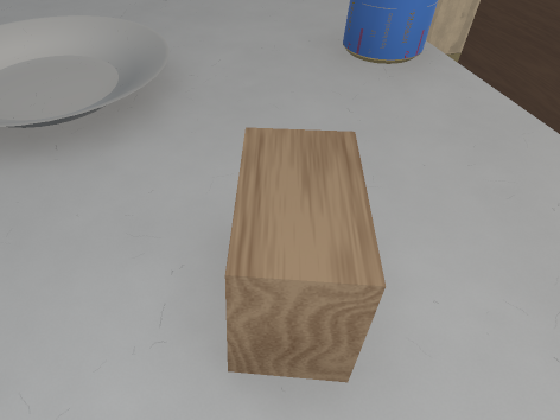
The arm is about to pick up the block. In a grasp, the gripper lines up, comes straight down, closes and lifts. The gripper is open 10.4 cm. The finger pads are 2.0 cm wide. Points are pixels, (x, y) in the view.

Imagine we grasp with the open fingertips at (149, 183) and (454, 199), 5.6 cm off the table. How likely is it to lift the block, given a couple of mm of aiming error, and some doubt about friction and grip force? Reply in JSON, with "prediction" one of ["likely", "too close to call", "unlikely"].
{"prediction": "too close to call"}
